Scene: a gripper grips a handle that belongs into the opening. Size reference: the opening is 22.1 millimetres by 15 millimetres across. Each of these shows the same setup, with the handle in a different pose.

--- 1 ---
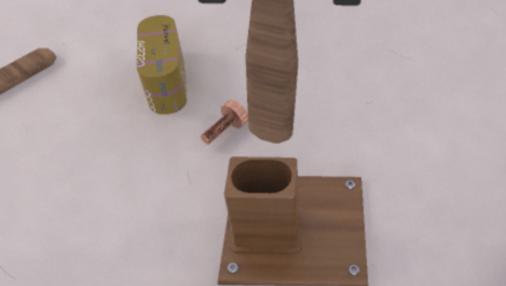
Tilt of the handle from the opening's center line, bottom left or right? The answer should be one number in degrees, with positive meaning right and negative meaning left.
-3
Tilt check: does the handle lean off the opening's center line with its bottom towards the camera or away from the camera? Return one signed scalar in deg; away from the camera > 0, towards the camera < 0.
6
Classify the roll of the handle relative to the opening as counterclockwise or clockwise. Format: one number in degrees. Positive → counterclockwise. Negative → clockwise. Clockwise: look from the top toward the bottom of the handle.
-14
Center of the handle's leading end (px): (270, 136)
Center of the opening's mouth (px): (261, 176)
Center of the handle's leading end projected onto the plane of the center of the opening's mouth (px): (274, 181)
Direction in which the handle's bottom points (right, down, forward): [-0.08, 0.61, 0.79]

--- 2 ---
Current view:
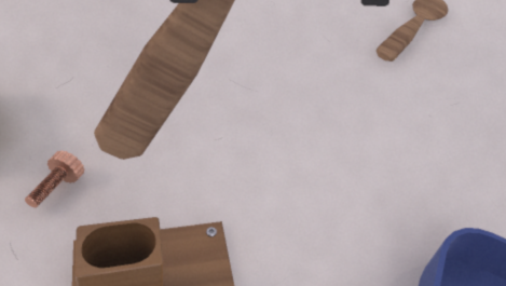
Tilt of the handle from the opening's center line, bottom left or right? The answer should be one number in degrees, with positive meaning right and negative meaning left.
-25
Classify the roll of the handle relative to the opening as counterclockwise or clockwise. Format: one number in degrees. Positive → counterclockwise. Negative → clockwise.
-17
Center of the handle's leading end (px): (114, 150)
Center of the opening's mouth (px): (119, 244)
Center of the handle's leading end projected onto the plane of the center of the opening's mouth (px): (119, 219)
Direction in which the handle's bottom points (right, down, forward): [-0.59, 0.66, 0.47]

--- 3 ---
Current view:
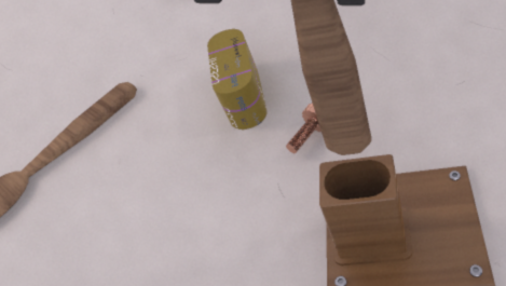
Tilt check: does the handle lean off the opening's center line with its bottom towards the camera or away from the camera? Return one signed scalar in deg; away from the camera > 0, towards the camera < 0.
0
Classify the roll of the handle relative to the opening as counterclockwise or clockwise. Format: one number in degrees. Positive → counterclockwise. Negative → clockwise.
0
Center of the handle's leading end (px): (350, 149)
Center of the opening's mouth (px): (356, 179)
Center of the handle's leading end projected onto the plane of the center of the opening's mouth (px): (356, 173)
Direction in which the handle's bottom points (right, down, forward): [0.21, 0.67, 0.71]

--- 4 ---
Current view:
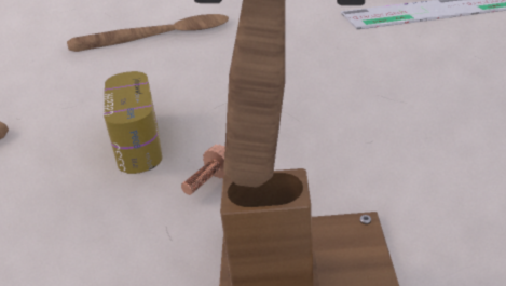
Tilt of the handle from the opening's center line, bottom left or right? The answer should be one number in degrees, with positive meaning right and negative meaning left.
-9
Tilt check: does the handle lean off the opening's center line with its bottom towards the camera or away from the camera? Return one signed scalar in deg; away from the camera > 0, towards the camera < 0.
5
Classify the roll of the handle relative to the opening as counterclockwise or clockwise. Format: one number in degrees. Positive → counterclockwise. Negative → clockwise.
-6
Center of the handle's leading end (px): (247, 181)
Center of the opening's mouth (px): (265, 189)
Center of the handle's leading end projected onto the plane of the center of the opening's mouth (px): (248, 183)
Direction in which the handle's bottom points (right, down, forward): [-0.14, 0.82, 0.56]
